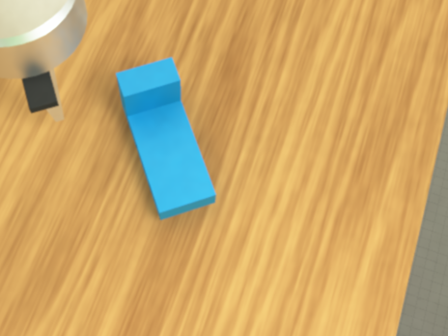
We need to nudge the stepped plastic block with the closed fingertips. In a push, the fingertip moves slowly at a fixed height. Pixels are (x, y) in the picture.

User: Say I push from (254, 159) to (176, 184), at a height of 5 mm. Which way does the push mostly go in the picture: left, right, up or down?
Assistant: left

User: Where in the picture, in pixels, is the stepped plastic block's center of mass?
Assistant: (162, 131)

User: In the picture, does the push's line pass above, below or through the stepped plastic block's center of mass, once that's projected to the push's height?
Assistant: Below it

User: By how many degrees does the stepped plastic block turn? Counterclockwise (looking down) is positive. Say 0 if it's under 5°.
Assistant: -25
